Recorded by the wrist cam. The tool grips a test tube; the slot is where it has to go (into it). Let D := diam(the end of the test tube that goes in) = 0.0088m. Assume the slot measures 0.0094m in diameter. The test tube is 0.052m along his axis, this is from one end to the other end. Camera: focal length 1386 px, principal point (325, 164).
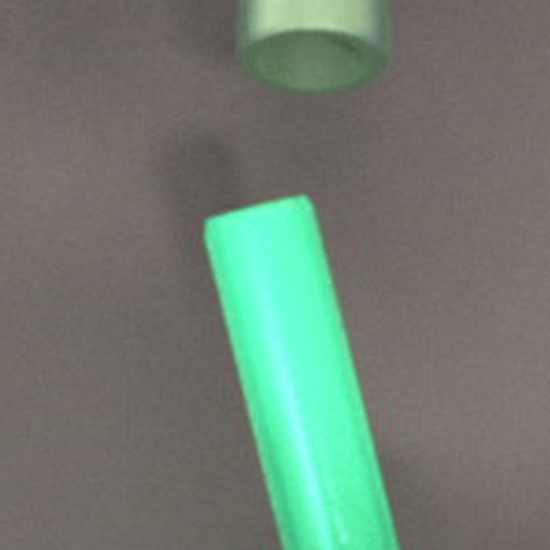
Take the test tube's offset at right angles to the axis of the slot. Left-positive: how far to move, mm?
-4.4 mm

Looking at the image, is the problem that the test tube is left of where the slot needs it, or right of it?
It's left of it.

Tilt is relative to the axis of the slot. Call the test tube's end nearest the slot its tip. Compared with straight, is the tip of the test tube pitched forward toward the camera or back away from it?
The tip is pitched forward toward the camera.

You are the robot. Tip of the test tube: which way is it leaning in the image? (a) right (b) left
b

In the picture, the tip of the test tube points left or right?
left
